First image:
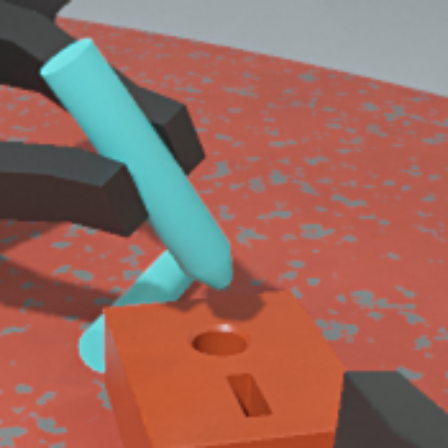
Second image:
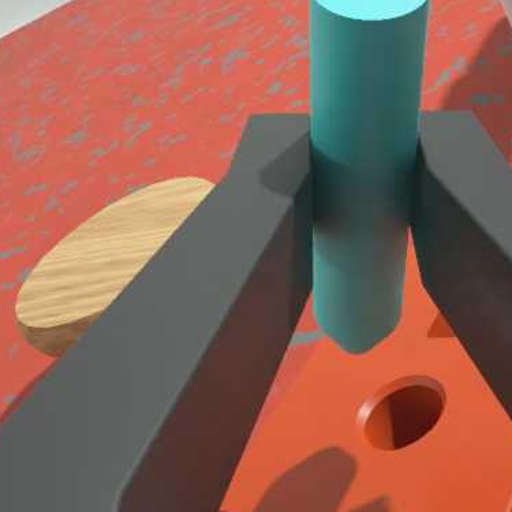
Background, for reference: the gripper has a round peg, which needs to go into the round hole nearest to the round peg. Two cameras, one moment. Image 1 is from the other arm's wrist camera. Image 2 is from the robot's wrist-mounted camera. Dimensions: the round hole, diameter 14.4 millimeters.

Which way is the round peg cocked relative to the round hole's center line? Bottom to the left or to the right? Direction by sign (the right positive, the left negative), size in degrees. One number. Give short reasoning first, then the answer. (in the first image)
Bottom at (222, 281)
50 mm back along its center line: (113, 123)
If it were straight, that would be at (225, 87)
The difference has a component of 111.2 px to the left
At about 4.29 px/mm, that's 111.2 / 4.29 = 25.9 mm
Its top leans asin(25.9 / 50) = 31° that way, so its bottom points to the right
Answer: 31
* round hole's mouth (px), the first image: (219, 339)
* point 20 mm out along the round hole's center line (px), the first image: (221, 269)
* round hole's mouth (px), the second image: (399, 411)
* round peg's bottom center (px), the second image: (356, 339)
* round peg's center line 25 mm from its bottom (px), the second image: (359, 238)
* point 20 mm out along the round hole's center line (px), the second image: (347, 324)
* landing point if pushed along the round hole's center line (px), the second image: (399, 411)
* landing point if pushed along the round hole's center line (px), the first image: (220, 339)

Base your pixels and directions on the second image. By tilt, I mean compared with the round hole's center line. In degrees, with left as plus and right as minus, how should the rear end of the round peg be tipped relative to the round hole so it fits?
+19°
